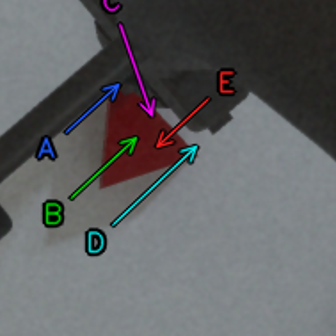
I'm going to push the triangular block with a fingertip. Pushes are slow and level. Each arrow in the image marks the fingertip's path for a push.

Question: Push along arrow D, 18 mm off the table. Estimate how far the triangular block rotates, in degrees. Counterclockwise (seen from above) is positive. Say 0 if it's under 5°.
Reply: 19
